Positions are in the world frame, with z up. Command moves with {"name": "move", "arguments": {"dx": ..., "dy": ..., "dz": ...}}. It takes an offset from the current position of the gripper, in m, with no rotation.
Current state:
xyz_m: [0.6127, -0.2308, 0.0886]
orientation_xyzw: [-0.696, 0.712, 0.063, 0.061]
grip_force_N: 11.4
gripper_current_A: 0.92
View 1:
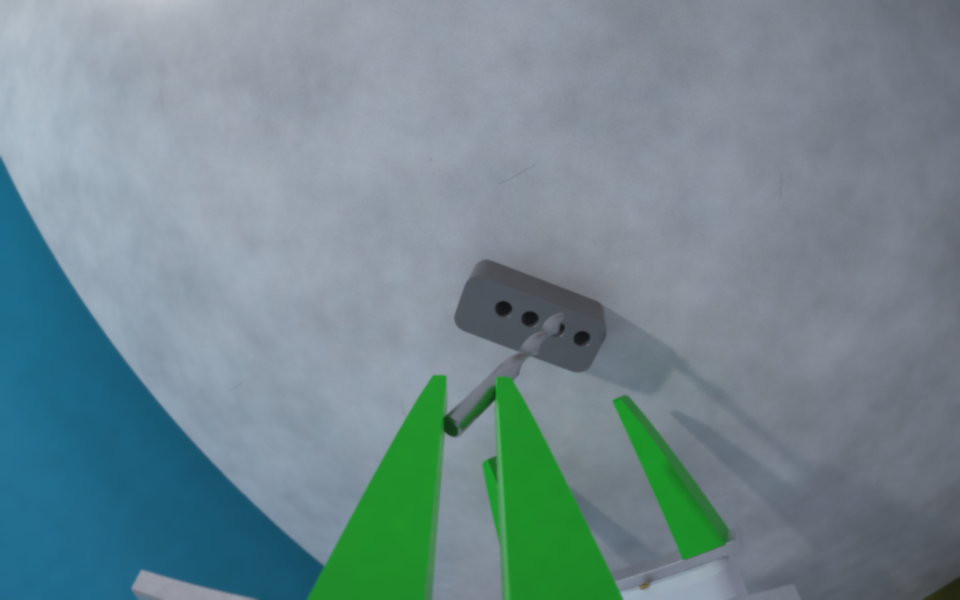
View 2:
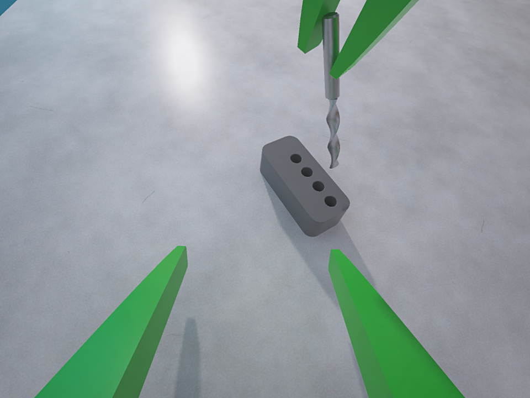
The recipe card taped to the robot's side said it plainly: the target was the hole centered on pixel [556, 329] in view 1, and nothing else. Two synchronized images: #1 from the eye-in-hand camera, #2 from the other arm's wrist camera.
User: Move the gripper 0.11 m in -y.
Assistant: {"name": "move", "arguments": {"dx": 0.0000, "dy": -0.1100, "dz": 0.0000}}
